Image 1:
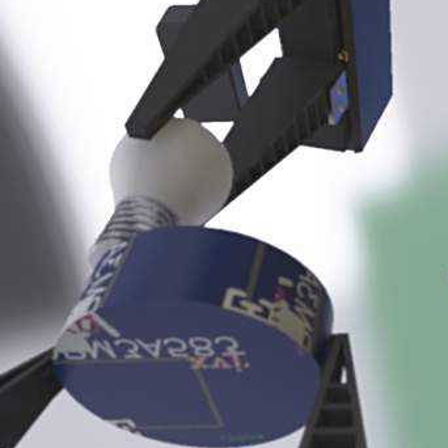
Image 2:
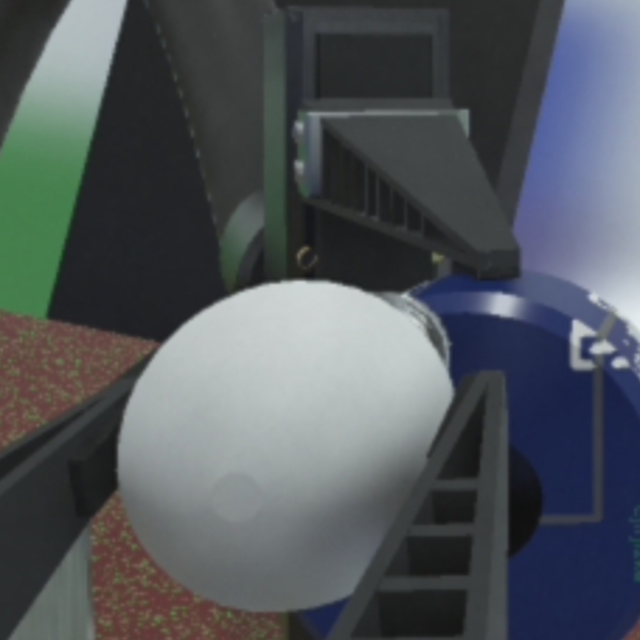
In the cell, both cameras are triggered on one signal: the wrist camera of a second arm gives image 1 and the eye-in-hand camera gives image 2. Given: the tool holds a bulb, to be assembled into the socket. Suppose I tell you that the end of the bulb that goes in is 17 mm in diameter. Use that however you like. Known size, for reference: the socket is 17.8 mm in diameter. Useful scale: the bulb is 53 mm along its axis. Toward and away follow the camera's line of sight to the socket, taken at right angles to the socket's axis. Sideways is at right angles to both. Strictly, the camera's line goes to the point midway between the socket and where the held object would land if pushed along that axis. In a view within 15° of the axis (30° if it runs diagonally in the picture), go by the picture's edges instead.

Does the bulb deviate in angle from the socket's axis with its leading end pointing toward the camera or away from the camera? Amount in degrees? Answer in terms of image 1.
0 deg
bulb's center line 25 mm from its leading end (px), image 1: [158, 200]
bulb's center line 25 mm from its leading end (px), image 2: [330, 408]
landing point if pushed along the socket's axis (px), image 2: [395, 346]
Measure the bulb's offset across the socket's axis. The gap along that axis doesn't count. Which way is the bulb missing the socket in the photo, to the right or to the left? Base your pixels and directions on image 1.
It's missing it to the left.
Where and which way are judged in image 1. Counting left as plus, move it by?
-24 mm
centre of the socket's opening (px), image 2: [476, 501]
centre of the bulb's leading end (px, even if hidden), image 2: [387, 353]
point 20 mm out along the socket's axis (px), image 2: [441, 557]
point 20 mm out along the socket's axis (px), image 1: [234, 248]
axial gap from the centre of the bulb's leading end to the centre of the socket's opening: 4 mm
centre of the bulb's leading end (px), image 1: [123, 267]
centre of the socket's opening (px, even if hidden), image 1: [217, 306]
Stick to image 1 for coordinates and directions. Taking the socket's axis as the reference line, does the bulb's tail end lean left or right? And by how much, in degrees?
2 deg right
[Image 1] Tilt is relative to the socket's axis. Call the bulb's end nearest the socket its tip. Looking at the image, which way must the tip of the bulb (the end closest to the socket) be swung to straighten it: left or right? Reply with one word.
right
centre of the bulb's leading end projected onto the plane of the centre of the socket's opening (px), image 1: [117, 279]
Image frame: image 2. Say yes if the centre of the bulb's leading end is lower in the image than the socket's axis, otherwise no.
no
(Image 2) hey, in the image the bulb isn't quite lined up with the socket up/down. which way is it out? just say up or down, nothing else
up
